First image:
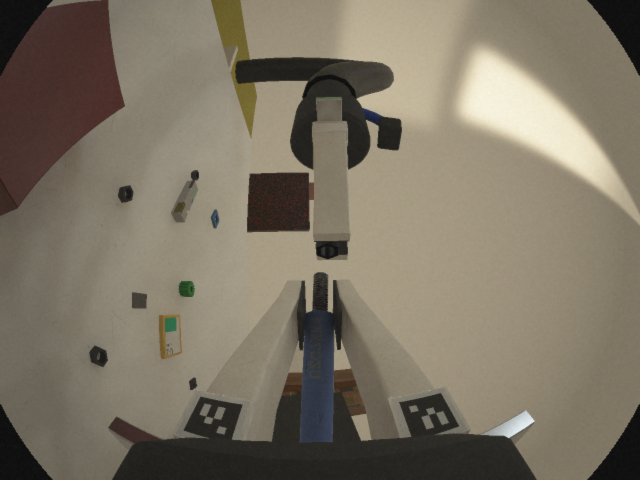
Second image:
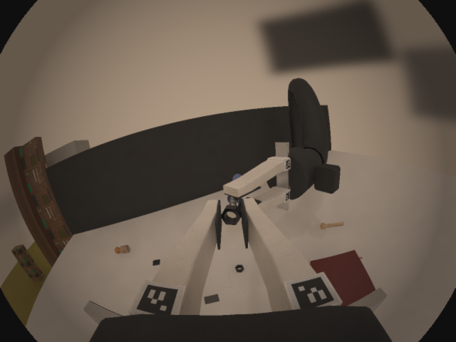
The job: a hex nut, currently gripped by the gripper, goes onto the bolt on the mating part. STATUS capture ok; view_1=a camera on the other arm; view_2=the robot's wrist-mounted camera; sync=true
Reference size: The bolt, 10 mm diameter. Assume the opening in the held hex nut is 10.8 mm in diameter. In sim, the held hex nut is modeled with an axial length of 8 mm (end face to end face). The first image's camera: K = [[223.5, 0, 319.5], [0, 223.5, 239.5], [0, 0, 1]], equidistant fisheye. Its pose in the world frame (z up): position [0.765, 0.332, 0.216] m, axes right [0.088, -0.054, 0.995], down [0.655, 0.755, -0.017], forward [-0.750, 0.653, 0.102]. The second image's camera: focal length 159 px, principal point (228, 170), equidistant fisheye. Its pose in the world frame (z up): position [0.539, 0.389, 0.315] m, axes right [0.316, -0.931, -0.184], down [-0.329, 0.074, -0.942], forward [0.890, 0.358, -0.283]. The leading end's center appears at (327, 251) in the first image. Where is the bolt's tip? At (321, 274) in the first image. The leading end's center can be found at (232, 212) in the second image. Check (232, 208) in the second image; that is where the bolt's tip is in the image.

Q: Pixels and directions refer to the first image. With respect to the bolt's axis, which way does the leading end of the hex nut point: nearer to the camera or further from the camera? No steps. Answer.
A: nearer
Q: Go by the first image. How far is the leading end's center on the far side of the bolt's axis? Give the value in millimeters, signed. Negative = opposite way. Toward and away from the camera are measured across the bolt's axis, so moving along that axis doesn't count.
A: -1
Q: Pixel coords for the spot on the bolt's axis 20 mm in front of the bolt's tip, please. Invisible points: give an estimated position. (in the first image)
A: (321, 249)
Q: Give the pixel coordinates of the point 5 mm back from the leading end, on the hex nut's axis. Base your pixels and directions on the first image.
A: (327, 246)
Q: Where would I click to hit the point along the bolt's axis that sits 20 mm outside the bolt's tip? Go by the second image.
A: (231, 218)
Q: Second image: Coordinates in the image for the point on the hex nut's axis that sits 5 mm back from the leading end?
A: (231, 215)
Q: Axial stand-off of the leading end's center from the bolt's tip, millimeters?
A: 18 mm
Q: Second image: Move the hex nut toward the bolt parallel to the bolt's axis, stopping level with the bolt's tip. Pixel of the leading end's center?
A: (233, 205)
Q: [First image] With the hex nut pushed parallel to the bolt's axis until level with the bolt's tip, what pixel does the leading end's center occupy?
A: (327, 274)
